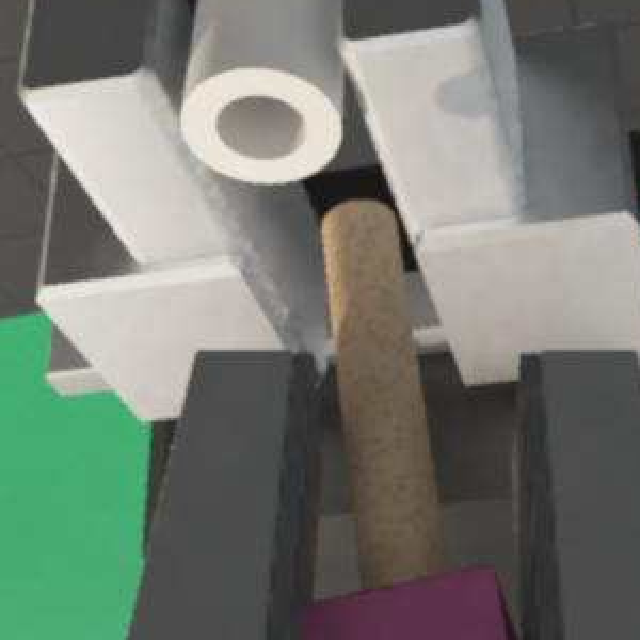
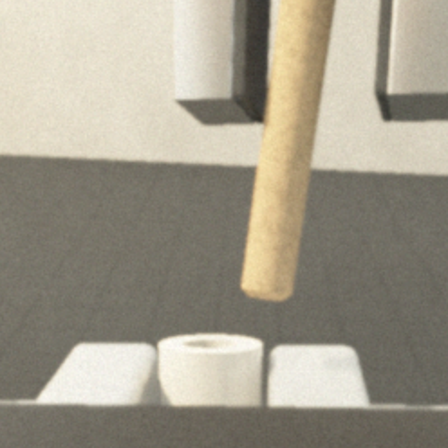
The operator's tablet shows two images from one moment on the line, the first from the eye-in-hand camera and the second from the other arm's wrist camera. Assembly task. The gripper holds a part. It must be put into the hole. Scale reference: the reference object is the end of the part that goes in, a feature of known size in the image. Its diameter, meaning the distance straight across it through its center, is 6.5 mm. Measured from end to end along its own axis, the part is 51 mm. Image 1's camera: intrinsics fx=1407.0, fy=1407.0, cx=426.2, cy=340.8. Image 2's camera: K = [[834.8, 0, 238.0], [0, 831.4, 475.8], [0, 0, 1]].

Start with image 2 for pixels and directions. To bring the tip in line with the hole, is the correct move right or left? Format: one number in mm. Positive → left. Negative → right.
+7.4
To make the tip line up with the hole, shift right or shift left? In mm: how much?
Left, 7.4 mm
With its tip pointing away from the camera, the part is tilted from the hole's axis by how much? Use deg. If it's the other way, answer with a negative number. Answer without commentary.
-1
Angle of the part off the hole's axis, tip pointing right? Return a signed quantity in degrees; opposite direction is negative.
-8
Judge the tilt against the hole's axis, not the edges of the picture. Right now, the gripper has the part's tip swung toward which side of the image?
Left
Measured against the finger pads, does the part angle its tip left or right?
Left
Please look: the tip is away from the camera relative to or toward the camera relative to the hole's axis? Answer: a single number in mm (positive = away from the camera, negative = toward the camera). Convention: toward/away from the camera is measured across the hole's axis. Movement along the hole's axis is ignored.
-6.0
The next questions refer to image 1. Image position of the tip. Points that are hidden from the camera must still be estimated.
(358, 218)
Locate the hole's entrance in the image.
(261, 128)
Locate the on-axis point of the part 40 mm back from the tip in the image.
(411, 625)
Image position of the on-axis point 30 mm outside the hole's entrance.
(233, 410)
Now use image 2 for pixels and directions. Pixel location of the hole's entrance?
(210, 343)
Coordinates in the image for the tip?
(265, 297)
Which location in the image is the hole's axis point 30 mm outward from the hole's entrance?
(208, 109)
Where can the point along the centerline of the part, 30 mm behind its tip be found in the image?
(302, 43)
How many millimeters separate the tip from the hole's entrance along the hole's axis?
7.1 mm
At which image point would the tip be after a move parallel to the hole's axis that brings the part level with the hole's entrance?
(265, 351)
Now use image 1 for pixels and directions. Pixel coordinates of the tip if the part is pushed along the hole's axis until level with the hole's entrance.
(360, 160)
